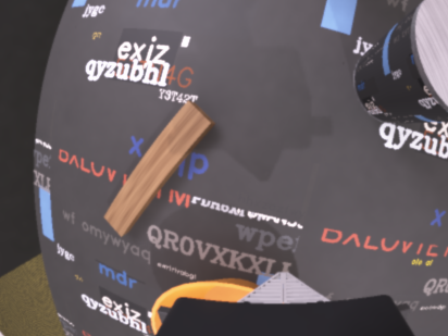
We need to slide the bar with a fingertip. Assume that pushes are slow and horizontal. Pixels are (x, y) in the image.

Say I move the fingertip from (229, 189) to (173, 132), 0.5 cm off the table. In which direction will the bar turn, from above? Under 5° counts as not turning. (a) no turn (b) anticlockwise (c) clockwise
b
